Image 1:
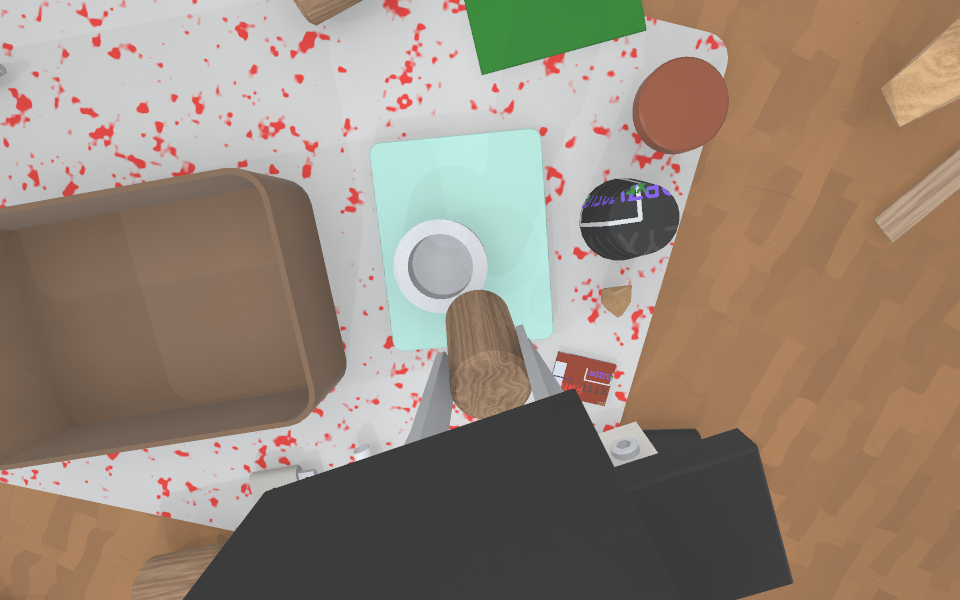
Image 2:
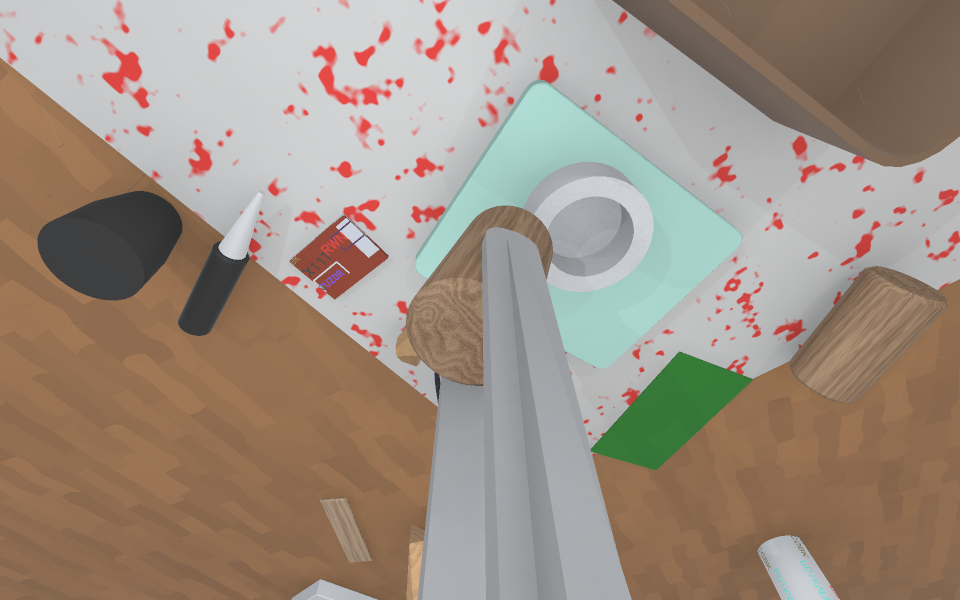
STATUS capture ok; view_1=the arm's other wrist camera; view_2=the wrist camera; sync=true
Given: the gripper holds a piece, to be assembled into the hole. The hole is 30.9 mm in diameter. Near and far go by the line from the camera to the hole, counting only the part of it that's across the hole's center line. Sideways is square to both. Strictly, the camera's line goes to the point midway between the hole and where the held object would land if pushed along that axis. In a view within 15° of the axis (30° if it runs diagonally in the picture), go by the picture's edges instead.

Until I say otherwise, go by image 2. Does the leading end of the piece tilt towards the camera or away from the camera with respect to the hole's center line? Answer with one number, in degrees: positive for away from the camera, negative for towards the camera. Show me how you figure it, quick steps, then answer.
Leading end at [508, 246]
50 mm back along its center line: [470, 325]
If it were straight, that would be at [526, 342]
The difference has a component of 29.0 px towards the camera
At about 3.31 px/mm, that's 29.0 / 3.31 = 8.8 mm
Its back end leans asin(8.8 / 50) = 10° that way, so its leading end points away from the camera
Answer: +10
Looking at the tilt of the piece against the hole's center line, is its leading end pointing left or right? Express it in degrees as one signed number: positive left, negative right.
-13
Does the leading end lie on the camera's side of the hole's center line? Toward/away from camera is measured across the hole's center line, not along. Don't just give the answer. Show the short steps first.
Leading end at [508, 246], hole at [589, 238]
Gap along the axis ≈ 6.4 mm
Pushed straight in, it lands at [507, 238]
Its miss has a component of 29.1 px towards the camera
Scale that way ≈ 2.53 px/mm
Offset = 29.1 / 2.53 = 11.5 mm
Answer: yes
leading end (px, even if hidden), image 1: [477, 317]
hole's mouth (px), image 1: [440, 267]
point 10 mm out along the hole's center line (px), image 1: [438, 269]
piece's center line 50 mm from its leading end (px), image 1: [490, 379]
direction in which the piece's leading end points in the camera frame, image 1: [-0.10, -0.42, 0.90]
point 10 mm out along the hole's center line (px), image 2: [596, 252]
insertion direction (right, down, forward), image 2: [-0.04, -0.56, 0.83]
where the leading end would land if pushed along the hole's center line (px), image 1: [477, 314]
